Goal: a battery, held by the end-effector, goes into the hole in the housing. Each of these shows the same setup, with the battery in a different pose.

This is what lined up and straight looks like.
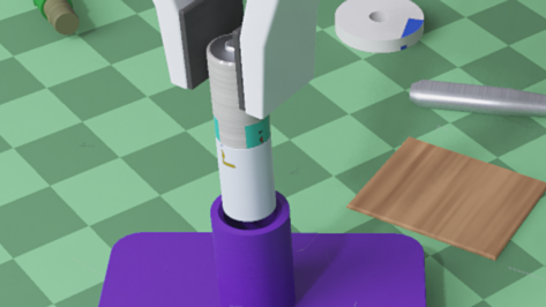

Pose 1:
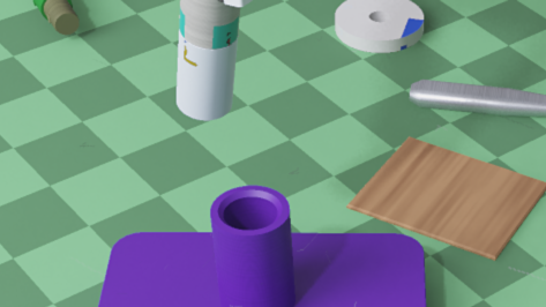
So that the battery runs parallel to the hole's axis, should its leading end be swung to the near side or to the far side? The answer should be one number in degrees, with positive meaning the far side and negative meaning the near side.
-9

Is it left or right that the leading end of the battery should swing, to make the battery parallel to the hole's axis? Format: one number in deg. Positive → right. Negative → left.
+7

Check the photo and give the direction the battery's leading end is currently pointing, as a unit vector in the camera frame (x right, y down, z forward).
[-0.21, 0.61, 0.76]

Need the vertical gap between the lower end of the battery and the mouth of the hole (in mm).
31 mm

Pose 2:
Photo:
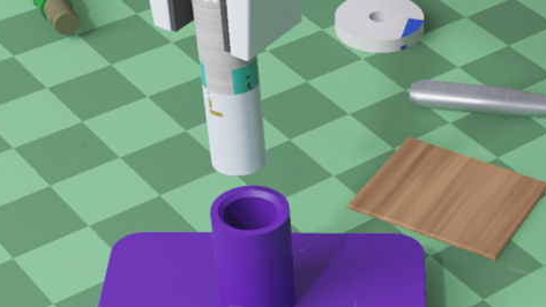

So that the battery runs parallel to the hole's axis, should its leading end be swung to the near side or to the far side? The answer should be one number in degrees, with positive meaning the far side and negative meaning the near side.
+4

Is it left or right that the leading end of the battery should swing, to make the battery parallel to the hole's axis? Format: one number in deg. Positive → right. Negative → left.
-1

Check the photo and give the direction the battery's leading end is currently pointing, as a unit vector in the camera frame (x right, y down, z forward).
[-0.03, 0.77, 0.64]

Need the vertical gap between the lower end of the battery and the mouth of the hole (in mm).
17 mm

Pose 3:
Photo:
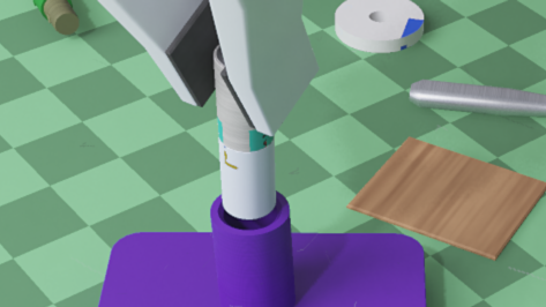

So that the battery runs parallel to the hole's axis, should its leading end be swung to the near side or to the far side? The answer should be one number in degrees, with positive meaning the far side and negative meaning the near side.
-5

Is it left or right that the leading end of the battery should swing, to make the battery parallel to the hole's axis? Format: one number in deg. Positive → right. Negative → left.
+2

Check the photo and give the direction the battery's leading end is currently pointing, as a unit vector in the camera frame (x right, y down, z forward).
[-0.11, 0.66, 0.74]

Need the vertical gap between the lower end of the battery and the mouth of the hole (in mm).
3 mm

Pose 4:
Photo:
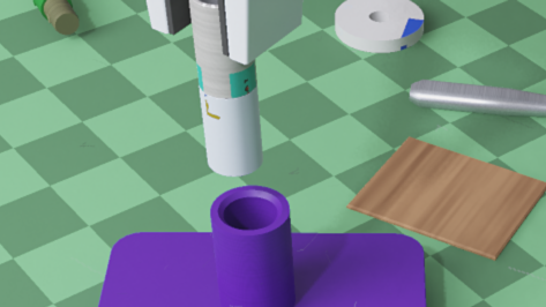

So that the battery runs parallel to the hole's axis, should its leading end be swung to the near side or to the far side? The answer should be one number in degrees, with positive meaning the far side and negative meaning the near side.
0

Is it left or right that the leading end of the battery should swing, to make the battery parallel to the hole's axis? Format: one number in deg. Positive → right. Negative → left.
0

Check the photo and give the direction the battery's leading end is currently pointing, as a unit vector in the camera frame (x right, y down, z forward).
[-0.06, 0.72, 0.69]

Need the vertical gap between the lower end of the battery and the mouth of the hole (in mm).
19 mm
